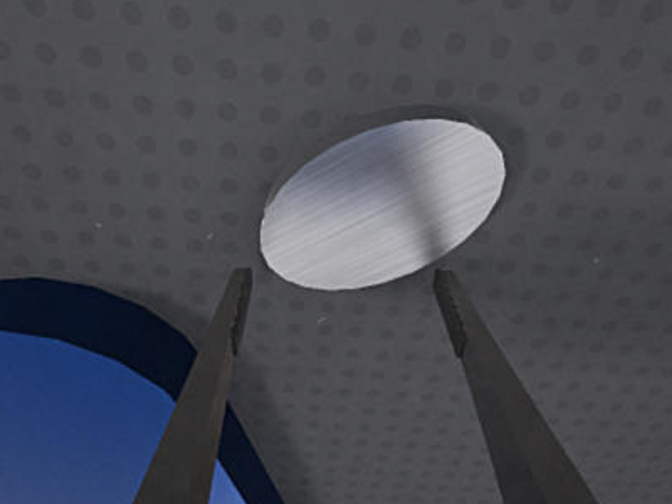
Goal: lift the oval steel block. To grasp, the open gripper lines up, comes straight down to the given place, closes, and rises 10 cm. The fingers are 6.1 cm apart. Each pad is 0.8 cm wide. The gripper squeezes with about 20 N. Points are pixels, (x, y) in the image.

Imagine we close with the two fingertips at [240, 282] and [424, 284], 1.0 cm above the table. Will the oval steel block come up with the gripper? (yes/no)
no
